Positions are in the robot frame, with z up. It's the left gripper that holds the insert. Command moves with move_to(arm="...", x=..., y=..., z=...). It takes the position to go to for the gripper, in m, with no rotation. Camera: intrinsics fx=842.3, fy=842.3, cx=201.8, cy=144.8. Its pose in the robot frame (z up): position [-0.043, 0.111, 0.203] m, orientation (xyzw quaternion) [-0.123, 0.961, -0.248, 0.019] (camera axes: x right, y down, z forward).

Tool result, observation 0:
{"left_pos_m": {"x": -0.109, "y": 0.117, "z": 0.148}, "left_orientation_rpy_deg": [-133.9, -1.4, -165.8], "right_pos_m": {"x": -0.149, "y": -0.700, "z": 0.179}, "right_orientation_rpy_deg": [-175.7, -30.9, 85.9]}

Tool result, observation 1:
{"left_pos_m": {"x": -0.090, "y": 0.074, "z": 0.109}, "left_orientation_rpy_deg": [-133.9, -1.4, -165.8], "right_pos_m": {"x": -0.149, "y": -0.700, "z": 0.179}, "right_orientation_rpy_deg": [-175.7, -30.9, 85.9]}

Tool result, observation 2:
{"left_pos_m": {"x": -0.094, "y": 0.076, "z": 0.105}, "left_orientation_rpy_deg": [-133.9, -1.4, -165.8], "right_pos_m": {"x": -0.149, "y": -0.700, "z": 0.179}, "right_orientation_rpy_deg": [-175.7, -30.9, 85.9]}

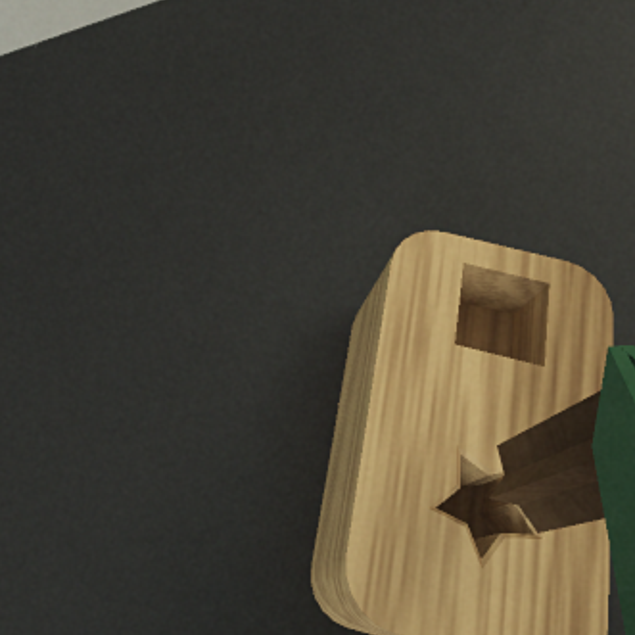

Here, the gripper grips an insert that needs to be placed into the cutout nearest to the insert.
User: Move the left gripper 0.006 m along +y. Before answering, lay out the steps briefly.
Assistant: Now at {"x": -0.094, "y": 0.076, "z": 0.105}
Move by {"x": 0.000, "y": 0.006, "z": 0.000}
x: -0.094 + 0.000 = -0.094
y: 0.076 + 0.006 = 0.082
z: 0.105 + 0.000 = 0.105
Answer: move_to(arm="left", x=-0.094, y=0.082, z=0.105)

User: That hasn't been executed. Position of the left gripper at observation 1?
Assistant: {"x": -0.090, "y": 0.074, "z": 0.109}

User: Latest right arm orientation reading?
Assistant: [-175.7, -30.9, 85.9]

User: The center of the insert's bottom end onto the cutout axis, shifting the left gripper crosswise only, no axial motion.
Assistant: move_to(arm="left", x=-0.091, y=0.079, z=0.105)
